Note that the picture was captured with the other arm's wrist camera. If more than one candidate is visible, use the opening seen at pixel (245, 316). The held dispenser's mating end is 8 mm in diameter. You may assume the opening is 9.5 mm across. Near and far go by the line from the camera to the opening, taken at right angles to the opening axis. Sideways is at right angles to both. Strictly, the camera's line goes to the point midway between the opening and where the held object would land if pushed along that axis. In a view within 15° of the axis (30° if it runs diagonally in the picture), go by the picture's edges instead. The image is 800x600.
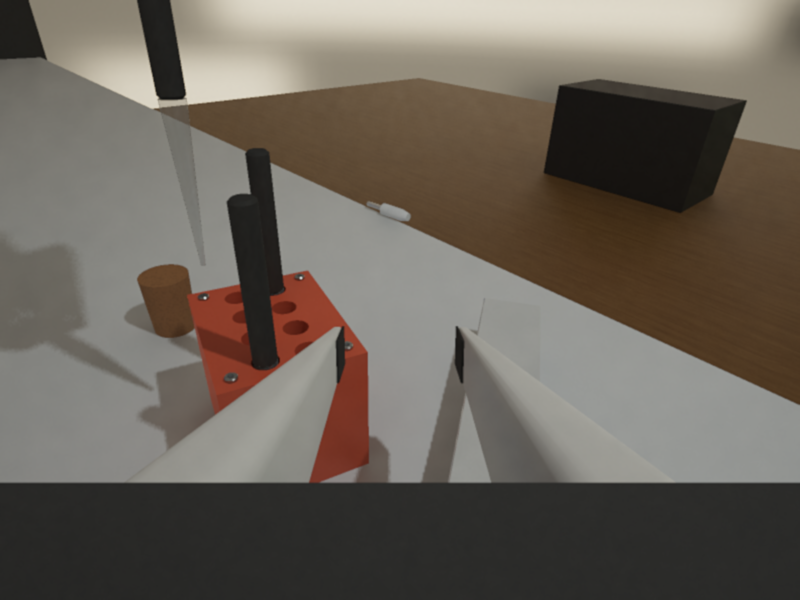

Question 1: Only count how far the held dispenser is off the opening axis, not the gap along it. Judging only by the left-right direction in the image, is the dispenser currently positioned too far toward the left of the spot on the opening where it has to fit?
Yes
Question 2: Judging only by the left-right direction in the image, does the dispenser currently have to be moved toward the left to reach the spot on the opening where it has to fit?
No
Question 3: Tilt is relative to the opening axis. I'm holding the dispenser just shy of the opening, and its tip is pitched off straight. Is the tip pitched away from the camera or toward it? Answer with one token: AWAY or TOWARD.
TOWARD
